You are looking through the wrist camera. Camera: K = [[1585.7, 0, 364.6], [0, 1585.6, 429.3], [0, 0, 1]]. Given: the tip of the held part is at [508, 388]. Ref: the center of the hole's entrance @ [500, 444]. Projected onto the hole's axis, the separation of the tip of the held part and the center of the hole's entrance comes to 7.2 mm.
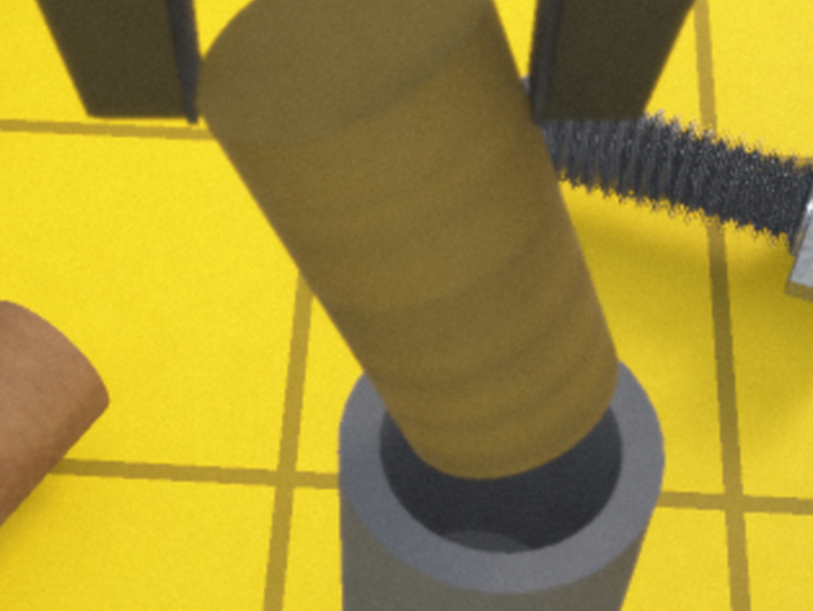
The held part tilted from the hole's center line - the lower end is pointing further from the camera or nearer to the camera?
Nearer

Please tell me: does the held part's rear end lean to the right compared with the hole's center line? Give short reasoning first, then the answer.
Lower end at [508, 388]
30 mm back along its center line: [343, 48]
If it were straight, that would be at [551, 85]
The difference has a component of 217.0 px to the left
At about 18.09 px/mm, that's 217.0 / 18.09 = 12.0 mm
Its rear end leans asin(12.0 / 30) = 24° that way, so its lower end points to the right
=> No

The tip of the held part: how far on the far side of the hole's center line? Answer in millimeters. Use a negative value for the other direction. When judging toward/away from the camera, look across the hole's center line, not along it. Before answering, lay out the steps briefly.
Lower end at [508, 388], hole at [500, 444]
Gap along the axis ≈ 7.2 mm
Pushed straight in, it lands at [500, 440]
Its miss has a component of 3.7 px further from the camera
Scale that way ≈ 11.65 px/mm
Offset = 3.7 / 11.65 = 0.3 mm
=> 0.3
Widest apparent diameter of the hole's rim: 244 px
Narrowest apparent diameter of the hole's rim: 207 px
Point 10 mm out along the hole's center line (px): [511, 369]
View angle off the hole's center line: 31 degrees
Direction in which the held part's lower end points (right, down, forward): [0.37, 0.63, 0.68]
